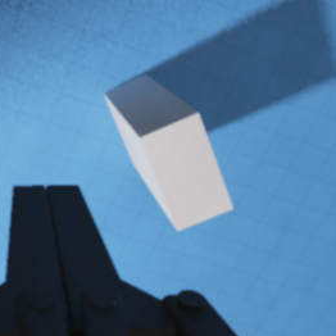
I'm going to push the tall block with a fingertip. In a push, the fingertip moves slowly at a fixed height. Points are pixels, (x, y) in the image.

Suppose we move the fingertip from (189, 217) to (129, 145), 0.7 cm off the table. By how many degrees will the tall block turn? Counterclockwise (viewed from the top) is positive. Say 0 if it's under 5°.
-32
